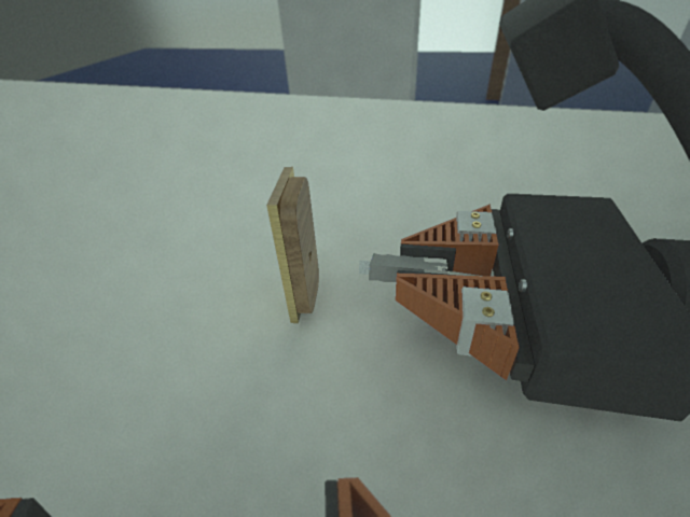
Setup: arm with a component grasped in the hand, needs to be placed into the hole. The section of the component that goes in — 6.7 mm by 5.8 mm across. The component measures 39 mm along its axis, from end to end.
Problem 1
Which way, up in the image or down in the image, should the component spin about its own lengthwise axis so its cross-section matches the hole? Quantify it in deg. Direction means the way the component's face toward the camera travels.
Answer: Hard to tell from this view: somewhere between 8.0° up and 28.0° down. A closer look or another angle would help.
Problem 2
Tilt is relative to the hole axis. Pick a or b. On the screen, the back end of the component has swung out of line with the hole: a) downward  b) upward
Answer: a
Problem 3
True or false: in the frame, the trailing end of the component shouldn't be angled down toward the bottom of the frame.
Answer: True
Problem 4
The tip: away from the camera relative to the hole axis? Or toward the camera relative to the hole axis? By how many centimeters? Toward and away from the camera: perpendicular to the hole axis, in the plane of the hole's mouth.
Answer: Can't tell exactly from this view: probably between 0.50 cm toward and 0.70 cm away. A closer look or another angle would help.
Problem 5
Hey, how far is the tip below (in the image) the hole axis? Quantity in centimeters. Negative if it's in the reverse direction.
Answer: +0.38
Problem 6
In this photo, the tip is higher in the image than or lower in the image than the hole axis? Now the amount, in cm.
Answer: 0.38 cm lower
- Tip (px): [359, 265]
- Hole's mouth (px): [310, 256]
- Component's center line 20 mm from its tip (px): [402, 269]
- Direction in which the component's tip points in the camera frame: [-0.98, -0.08, 0.19]
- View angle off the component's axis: 82.2°
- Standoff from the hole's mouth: 2.37 cm
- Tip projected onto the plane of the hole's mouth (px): [310, 264]
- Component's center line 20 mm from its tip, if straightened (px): [402, 266]
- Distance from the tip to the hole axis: 0.38 cm
